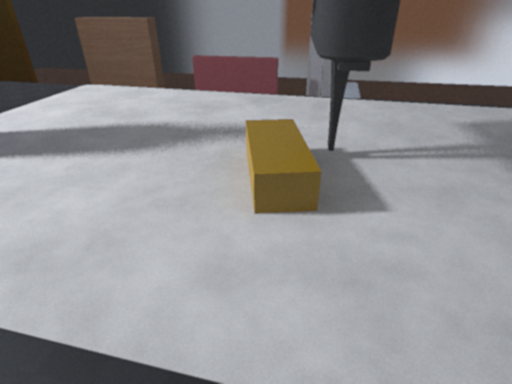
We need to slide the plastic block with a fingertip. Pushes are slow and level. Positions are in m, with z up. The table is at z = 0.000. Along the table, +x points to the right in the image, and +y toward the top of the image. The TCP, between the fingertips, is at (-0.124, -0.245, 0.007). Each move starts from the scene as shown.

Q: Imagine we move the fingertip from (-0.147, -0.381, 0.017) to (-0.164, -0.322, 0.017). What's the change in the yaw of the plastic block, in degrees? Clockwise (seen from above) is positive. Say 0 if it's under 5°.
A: 0

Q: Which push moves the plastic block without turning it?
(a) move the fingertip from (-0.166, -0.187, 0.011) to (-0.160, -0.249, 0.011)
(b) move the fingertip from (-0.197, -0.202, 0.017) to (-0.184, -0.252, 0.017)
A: (b)

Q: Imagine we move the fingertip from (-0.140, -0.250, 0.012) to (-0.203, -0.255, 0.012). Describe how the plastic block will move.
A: It slides, and turns counterclockwise by about 40° (seen from above).

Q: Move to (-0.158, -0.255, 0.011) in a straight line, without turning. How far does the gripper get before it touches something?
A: About 0.029 m

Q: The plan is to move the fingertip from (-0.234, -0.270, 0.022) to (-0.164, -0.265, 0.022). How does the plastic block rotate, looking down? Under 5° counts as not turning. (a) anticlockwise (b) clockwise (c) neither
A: b

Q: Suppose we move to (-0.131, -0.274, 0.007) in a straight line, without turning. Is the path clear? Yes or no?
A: Yes

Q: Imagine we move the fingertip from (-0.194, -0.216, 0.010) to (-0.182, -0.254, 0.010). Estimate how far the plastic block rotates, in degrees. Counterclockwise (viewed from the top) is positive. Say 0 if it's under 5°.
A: 0

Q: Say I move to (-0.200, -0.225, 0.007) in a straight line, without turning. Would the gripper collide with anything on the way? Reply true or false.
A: true

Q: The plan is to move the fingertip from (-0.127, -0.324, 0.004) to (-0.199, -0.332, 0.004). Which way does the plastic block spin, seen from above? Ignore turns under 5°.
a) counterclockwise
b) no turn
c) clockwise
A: c

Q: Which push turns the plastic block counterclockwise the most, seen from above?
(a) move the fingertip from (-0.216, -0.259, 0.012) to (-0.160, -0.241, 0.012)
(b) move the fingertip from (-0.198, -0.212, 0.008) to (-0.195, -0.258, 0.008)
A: (b)

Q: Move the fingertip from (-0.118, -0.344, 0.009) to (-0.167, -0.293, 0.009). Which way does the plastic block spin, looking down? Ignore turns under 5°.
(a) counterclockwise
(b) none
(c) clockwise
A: c

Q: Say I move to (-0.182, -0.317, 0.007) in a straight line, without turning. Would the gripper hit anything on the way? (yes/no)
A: yes

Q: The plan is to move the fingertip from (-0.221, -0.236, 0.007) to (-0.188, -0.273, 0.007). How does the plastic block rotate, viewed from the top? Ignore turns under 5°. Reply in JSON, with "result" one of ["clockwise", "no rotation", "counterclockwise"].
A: {"result": "clockwise"}
